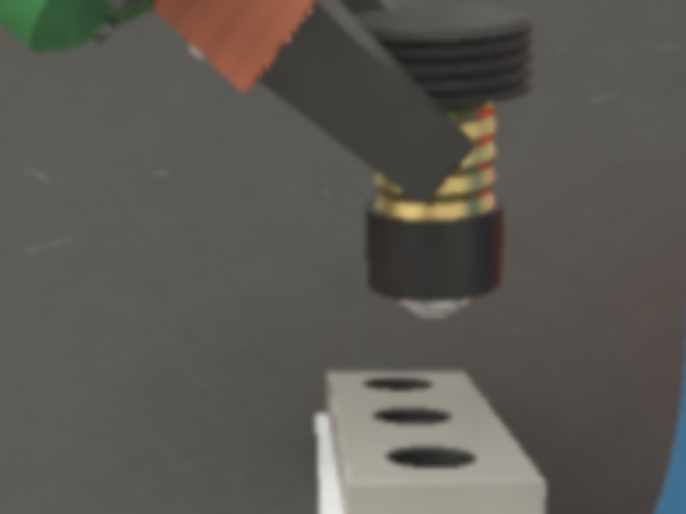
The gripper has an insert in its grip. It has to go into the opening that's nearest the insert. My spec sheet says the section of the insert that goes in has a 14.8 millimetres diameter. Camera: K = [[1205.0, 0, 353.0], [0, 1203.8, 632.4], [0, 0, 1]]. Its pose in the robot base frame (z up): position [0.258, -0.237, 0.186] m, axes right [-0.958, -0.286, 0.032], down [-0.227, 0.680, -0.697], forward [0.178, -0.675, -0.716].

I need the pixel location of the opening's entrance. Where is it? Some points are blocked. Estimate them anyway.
[430, 457]

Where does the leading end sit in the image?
[434, 312]

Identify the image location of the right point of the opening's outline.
[473, 458]

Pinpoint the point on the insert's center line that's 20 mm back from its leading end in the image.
[434, 199]

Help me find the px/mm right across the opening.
5.3

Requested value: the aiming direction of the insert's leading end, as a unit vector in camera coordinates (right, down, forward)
[0.03, 0.83, 0.56]

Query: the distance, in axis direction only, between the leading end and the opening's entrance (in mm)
27

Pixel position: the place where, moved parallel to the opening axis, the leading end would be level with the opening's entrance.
[428, 457]

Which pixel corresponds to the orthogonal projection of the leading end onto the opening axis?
[436, 312]

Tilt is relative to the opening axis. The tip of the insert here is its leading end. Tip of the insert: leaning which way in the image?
Right

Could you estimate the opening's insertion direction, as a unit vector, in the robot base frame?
[-0.13, 0.37, -0.92]

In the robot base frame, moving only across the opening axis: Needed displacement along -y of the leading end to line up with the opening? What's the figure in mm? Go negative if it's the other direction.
0

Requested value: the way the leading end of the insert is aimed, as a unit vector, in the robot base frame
[-0.12, 0.18, -0.98]

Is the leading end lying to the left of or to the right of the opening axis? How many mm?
0 mm

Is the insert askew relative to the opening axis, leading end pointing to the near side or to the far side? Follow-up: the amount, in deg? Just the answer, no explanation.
11° to the far side

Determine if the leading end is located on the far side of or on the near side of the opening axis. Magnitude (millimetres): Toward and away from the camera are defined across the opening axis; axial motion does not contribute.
Unclear from this view: somewhere between 10 mm to the near side and 1 mm to the far side. A closer look or another angle would help.

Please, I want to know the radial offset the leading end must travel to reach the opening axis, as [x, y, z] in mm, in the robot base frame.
[-0.3, -0.4, -0.1]

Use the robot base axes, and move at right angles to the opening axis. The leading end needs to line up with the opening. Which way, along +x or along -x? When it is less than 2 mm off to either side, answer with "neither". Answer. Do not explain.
neither
